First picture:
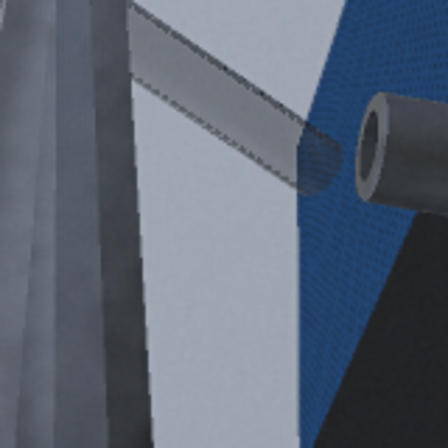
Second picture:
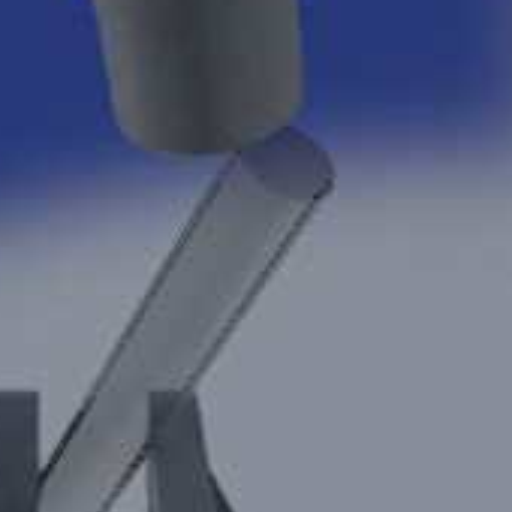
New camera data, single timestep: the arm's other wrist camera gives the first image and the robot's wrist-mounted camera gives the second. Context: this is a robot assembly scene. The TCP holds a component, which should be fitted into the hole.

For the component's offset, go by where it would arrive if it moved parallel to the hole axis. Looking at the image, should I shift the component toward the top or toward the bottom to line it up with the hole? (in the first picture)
Shift it toward the top of the image.

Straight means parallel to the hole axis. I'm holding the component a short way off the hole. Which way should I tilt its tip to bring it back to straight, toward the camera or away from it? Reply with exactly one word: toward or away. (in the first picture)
toward

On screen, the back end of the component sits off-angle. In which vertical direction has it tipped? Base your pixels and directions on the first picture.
Up

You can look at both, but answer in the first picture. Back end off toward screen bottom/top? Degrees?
Toward screen top, 22°

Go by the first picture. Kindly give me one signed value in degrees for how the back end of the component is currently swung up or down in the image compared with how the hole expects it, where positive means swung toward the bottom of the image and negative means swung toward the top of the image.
-22°

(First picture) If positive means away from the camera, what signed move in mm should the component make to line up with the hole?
-3 mm

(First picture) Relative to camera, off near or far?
Far

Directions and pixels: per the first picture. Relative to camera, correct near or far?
Near
